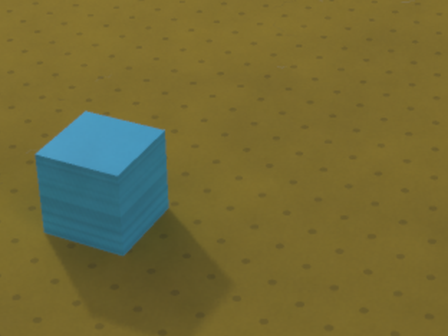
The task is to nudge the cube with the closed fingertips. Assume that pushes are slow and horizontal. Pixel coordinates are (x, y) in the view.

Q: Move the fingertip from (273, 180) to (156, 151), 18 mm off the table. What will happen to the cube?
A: It slides, and turns counterclockwise by about 35° (seen from above).
